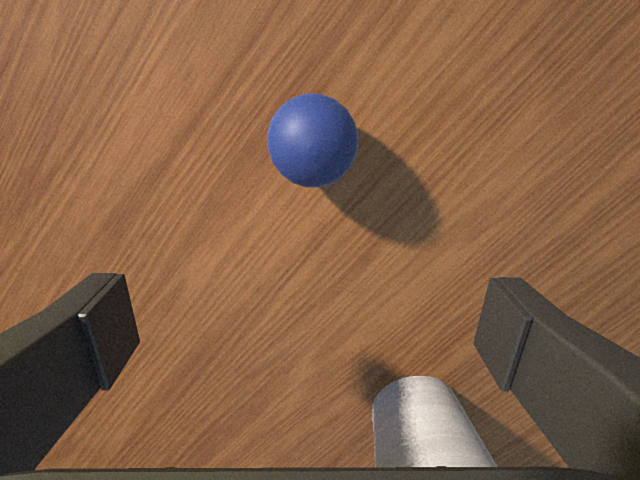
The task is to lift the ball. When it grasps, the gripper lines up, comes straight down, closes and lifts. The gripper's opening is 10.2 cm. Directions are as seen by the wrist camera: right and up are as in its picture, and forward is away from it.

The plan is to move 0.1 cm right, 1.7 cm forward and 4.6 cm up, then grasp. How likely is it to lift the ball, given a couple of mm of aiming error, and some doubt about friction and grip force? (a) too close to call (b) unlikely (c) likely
a

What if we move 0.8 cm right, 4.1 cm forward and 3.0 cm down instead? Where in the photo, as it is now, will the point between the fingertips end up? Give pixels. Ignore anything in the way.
[332, 365]

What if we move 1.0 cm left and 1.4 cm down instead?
[276, 356]

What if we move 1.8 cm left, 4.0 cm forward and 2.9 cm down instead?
[266, 362]

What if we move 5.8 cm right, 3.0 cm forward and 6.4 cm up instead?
[466, 125]

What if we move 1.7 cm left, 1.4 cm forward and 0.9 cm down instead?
[259, 330]

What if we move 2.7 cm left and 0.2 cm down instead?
[219, 316]

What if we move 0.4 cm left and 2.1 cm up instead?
[294, 237]

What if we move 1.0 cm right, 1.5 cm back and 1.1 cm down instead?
[346, 365]
